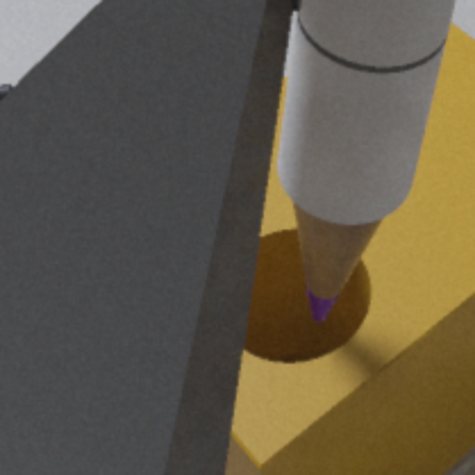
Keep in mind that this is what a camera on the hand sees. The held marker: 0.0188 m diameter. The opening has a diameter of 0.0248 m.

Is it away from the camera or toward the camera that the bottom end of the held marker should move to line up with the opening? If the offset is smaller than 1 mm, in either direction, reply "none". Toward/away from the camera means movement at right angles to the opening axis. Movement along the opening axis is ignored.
away
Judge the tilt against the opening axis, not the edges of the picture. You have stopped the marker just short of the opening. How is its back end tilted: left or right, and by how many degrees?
Right, 8°
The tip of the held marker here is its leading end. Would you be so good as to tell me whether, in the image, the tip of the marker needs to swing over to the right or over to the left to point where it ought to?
It needs to swing 8° over to the right.
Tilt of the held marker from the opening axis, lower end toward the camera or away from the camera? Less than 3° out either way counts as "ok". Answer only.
ok
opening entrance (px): (293, 292)
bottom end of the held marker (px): (318, 316)
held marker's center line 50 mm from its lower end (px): (359, 95)
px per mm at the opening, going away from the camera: 5.4
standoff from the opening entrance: 2 mm
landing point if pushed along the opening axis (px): (319, 322)
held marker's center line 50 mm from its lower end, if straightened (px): (304, 92)
